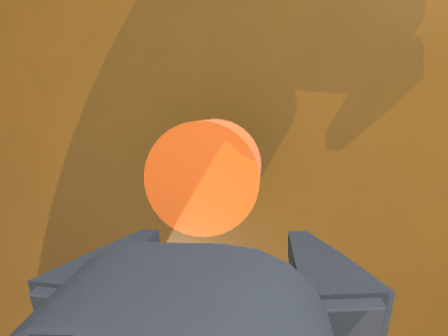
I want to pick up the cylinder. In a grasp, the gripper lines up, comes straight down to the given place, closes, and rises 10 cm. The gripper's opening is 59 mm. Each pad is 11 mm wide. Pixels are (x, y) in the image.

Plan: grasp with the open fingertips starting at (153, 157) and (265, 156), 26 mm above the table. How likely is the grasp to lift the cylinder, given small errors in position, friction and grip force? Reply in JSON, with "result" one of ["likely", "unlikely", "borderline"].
{"result": "likely"}
